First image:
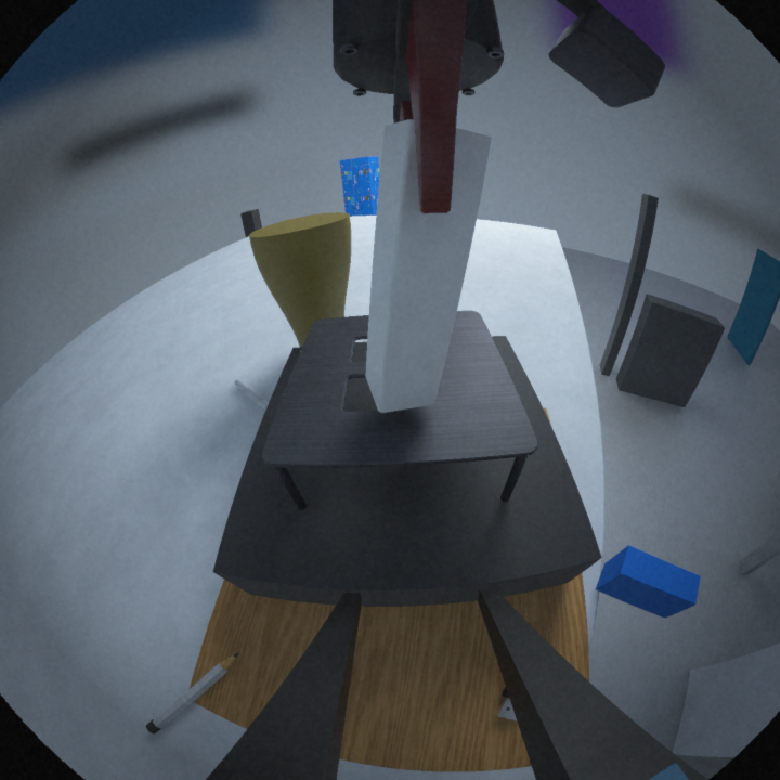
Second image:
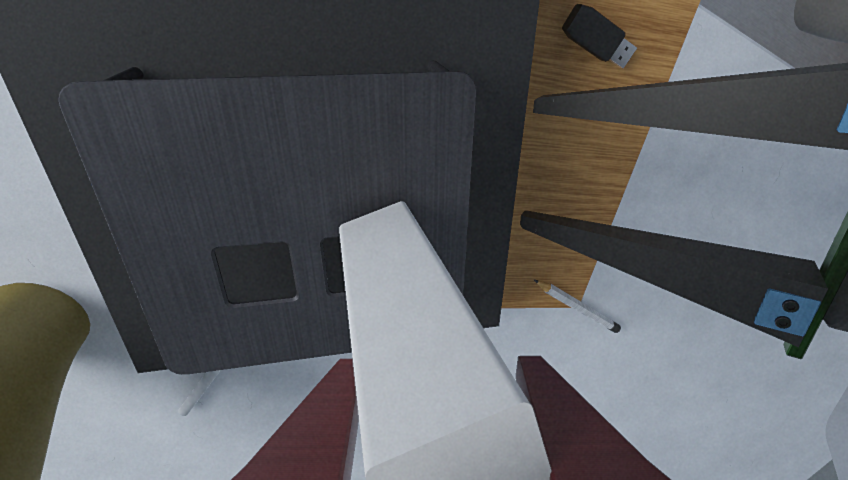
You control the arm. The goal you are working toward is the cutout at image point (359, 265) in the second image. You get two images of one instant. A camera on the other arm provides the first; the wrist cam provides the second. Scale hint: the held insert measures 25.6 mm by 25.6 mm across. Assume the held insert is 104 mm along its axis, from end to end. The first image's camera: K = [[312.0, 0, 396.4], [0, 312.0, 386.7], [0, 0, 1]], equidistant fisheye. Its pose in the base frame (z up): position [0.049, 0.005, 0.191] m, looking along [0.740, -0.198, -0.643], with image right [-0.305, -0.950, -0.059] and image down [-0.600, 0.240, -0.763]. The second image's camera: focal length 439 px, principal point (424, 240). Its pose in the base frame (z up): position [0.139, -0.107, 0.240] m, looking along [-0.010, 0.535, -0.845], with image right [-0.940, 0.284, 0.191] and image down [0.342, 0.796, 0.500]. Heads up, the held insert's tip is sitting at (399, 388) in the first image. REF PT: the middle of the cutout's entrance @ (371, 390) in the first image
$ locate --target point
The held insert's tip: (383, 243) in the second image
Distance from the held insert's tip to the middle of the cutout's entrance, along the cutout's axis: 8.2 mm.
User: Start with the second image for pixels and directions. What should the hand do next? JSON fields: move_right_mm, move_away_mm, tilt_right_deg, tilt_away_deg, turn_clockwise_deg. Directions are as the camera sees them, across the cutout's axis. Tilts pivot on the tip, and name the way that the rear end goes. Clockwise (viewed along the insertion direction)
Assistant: {"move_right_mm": -10.5, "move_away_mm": 13.1, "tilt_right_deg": -2, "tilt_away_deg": 9, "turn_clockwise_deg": 17}
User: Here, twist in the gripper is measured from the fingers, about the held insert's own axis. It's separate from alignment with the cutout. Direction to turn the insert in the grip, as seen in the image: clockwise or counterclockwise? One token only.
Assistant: clockwise
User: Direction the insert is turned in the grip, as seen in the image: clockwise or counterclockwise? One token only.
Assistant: counterclockwise
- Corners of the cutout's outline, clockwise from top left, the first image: (347, 375), (397, 372), (398, 407), (341, 410)
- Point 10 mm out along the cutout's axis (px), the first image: (369, 374)
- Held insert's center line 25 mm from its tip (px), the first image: (405, 341)
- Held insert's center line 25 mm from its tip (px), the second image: (393, 272)
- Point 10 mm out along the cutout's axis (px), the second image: (361, 279)
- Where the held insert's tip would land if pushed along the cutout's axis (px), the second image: (381, 232)
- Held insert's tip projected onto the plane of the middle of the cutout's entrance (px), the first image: (400, 402)
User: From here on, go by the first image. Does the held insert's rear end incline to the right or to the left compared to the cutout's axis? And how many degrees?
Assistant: 9.1° right
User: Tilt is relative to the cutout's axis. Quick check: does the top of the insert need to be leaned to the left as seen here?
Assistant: Yes.
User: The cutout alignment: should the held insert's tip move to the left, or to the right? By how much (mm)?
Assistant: 13.0 mm left
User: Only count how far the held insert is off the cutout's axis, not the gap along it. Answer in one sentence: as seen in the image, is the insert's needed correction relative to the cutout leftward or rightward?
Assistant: Its needed correction is leftward.
